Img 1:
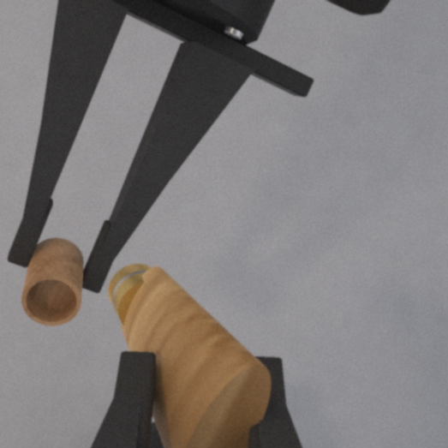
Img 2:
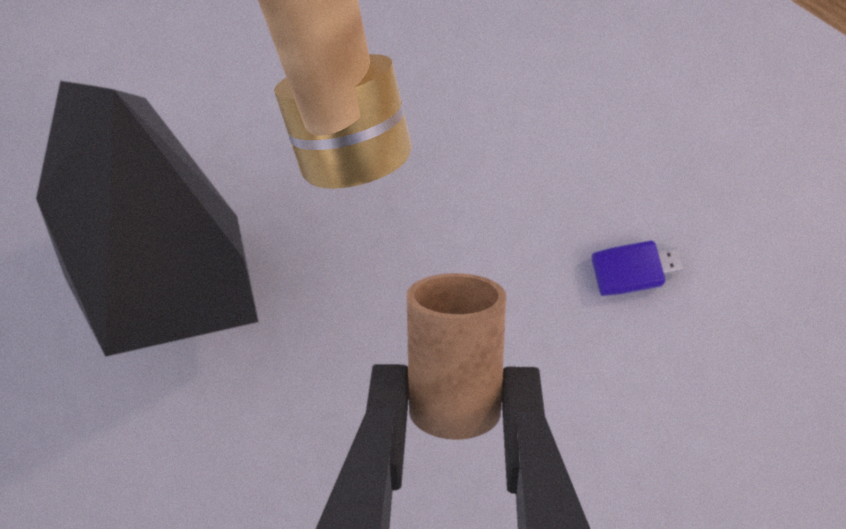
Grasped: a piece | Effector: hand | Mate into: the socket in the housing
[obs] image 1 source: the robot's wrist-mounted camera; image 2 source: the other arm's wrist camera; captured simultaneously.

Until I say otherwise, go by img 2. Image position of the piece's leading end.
[357, 162]
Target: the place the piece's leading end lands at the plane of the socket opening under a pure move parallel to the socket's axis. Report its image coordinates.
[368, 395]
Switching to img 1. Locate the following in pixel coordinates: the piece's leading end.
[134, 287]
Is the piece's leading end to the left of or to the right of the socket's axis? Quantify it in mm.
20.8 mm right
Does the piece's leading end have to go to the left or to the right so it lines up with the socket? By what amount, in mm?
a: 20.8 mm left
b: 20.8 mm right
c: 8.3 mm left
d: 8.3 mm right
a
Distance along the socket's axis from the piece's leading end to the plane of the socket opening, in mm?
31.3 mm
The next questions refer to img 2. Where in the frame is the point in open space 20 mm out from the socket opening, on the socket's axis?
[457, 180]
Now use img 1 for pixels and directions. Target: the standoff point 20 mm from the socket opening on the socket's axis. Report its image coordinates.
[45, 341]
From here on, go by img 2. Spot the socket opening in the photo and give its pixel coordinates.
[456, 294]
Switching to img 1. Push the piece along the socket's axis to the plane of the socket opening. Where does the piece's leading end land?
[130, 229]
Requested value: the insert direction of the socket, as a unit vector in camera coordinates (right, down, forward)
[-0.09, -0.47, 0.88]
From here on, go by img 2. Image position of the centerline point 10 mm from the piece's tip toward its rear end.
[333, 76]
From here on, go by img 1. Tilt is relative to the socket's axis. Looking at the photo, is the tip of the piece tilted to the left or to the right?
To the left.
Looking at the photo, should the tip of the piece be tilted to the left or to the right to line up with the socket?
To the right.
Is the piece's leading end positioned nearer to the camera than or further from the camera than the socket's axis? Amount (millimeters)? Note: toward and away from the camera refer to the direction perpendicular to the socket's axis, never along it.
24.0 mm nearer
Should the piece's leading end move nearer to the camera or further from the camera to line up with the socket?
further
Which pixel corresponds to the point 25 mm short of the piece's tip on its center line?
[167, 341]
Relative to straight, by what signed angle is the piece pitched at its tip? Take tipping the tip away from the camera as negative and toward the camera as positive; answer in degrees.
-5°
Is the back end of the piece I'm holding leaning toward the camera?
Yes.
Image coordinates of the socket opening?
[51, 301]
